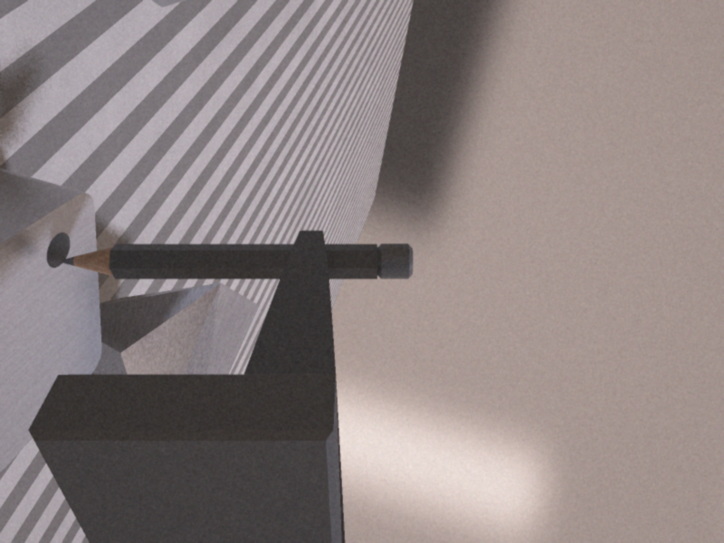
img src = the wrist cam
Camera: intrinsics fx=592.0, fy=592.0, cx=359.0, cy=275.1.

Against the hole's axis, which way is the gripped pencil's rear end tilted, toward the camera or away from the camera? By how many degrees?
away, 2°
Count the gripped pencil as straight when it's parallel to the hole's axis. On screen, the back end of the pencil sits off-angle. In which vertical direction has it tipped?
Up
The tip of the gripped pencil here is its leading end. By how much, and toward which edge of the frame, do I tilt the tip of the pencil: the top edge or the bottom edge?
16° toward the top edge
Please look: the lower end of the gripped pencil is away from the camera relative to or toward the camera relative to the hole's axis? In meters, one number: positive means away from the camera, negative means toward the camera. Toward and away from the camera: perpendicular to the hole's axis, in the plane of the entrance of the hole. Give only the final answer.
-0.0033
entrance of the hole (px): (58, 250)
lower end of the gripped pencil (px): (62, 261)
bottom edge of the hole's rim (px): (52, 267)
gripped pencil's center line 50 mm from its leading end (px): (256, 261)
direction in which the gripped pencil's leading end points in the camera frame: [-1.00, 0.00, 0.00]
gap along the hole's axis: 0.0040 m
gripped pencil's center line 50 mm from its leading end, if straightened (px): (245, 315)
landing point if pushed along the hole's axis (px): (48, 257)
